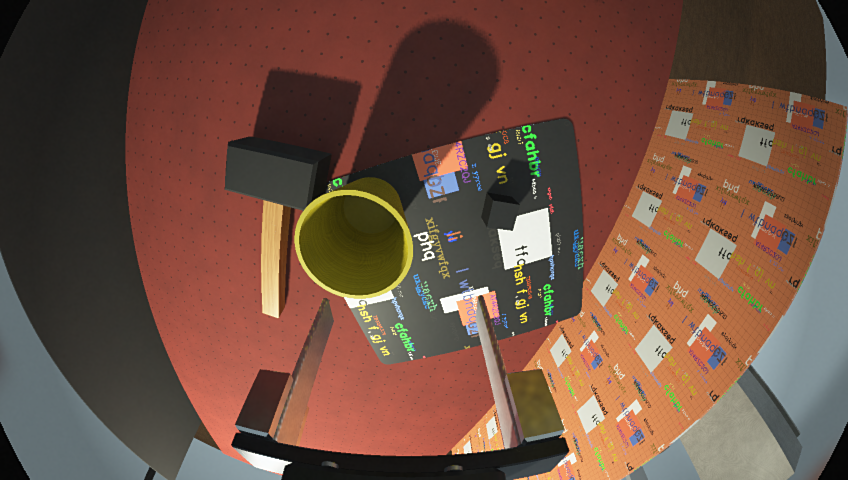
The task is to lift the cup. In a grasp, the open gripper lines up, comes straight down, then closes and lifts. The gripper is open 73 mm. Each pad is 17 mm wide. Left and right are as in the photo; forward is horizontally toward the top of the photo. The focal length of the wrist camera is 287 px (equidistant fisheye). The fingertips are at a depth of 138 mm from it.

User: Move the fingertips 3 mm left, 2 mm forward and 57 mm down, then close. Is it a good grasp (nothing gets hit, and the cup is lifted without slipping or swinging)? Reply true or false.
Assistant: false

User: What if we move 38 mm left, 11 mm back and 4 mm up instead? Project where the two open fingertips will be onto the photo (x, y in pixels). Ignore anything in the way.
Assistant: [271, 325] and [400, 330]

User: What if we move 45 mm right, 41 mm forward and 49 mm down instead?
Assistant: [418, 201] and [537, 200]

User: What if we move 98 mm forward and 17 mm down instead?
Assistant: [317, 103] and [483, 95]

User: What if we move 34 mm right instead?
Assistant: [397, 311] and [538, 303]
